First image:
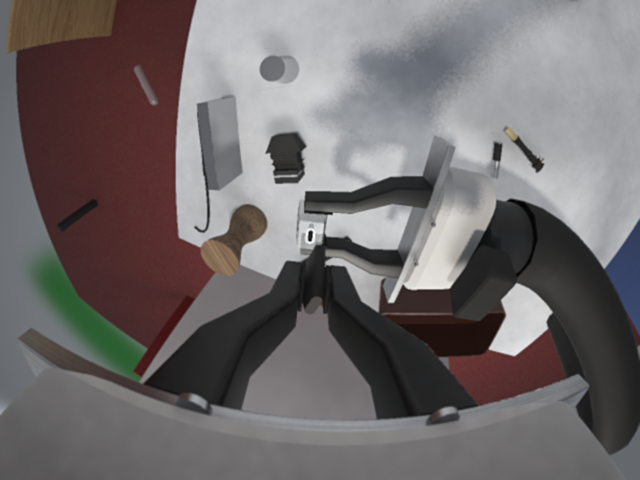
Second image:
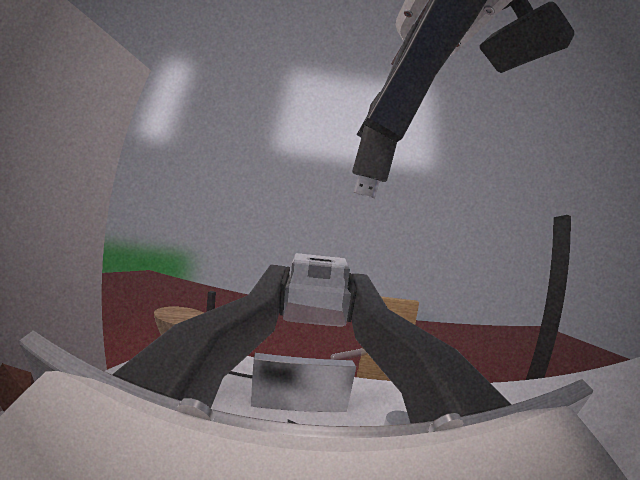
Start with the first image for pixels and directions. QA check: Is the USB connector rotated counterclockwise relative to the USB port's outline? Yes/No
No
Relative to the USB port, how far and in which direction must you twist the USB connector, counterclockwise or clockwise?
Twist it 20° counterclockwise.
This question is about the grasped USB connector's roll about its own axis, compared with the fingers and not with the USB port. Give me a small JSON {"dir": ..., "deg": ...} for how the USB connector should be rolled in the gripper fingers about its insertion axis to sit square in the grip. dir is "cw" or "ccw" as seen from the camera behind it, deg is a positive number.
{"dir": "ccw", "deg": 20}
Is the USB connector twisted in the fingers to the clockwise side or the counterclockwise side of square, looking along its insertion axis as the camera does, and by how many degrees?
the clockwise side, 20 degrees
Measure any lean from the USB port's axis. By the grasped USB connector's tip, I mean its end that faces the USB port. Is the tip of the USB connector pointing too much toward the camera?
No
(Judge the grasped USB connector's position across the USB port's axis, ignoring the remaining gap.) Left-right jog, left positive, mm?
3.7 mm
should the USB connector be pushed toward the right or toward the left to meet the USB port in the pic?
toward the left
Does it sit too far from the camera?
No.
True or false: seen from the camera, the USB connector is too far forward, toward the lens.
True
